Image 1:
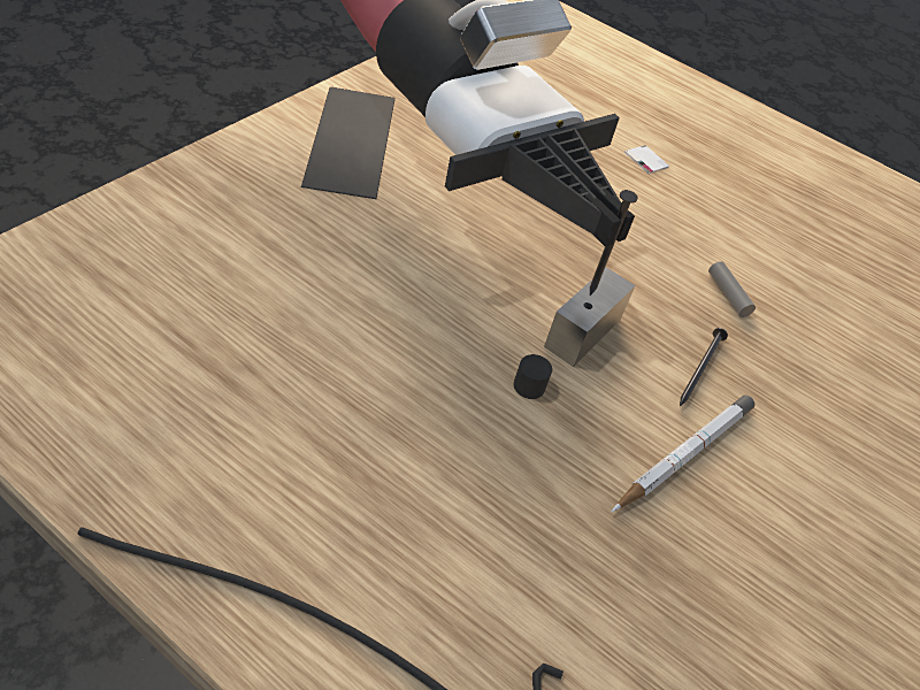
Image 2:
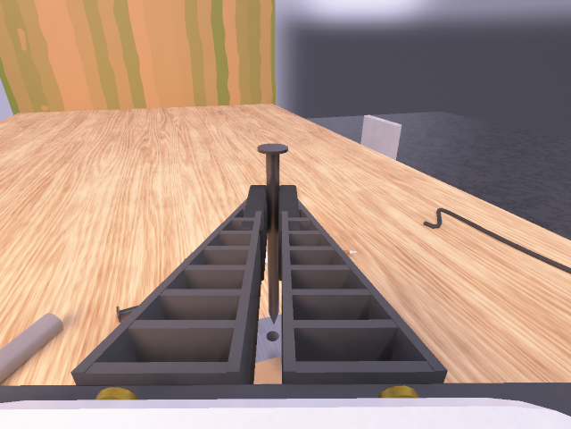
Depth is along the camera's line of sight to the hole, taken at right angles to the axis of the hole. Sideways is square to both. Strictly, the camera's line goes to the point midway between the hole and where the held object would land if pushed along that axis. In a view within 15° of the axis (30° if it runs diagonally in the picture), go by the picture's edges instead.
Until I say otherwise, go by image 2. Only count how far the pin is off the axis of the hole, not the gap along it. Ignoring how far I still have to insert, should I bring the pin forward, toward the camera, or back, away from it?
I should bring it back.
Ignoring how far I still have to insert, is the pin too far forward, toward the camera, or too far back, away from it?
It's too far forward.
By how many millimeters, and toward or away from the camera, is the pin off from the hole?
1 mm toward the camera.
